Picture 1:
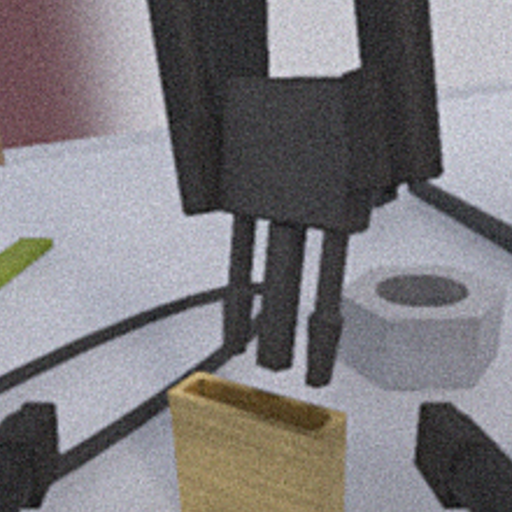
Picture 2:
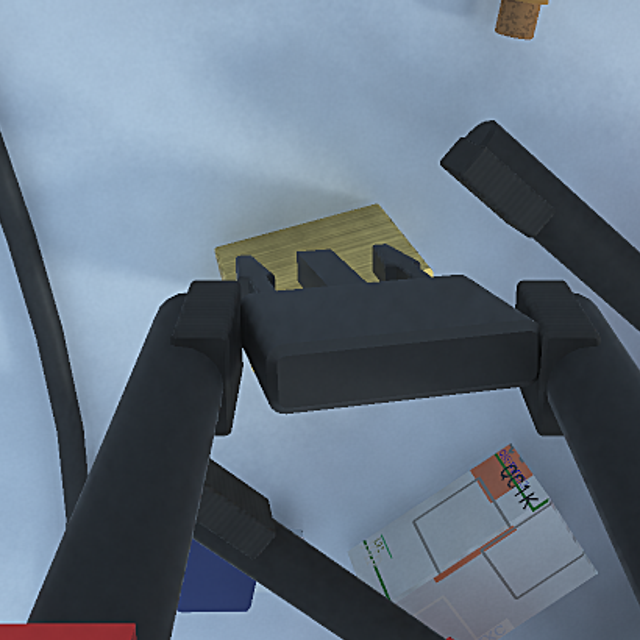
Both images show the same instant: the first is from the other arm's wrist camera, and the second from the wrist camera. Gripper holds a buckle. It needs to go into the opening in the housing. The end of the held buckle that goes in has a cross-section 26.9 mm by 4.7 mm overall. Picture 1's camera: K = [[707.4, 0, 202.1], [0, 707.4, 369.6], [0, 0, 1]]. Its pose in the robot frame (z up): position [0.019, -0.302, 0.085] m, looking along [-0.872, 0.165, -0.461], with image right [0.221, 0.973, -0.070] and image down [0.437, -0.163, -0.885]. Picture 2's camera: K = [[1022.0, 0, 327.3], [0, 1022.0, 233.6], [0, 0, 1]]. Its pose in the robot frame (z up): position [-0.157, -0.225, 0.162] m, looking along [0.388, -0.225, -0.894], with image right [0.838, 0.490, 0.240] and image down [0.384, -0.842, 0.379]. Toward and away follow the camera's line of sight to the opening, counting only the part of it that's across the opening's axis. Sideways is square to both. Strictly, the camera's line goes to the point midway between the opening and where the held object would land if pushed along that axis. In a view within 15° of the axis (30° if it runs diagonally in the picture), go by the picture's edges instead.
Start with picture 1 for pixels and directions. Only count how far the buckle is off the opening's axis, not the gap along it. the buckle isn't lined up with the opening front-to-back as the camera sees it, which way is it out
back, away from the camera

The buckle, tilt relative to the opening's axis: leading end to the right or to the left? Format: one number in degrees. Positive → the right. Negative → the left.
-7

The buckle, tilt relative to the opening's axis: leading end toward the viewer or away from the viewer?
Toward

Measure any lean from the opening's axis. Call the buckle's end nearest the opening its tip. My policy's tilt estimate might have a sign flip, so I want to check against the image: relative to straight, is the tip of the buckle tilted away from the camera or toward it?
The tip is tilted toward the camera.

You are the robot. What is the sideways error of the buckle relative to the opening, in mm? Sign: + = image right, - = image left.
+3.9 mm

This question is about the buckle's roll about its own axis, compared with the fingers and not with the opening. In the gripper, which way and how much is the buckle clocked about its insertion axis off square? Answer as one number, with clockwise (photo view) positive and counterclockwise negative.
-2°

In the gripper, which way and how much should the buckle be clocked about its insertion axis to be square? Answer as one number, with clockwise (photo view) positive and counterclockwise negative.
2°

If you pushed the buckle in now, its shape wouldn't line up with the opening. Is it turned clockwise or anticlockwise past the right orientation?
It's turned clockwise past it.

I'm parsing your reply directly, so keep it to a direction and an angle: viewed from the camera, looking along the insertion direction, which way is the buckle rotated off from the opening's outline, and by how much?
clockwise 11°
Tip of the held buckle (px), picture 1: (273, 368)
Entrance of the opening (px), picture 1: (253, 402)
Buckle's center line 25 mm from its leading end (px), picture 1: (287, 236)
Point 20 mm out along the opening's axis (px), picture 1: (249, 298)
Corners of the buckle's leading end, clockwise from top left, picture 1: (220, 353), (237, 350), (331, 384), (315, 389)
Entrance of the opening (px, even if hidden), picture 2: (342, 320)
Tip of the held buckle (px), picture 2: (313, 264)
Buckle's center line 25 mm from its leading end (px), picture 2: (352, 305)
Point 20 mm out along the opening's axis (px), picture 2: (378, 384)
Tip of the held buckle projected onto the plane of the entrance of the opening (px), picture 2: (312, 262)
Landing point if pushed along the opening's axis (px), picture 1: (273, 372)

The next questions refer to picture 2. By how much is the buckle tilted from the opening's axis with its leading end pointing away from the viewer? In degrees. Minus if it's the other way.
+11

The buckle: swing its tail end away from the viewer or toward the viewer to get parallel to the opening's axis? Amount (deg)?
11° away
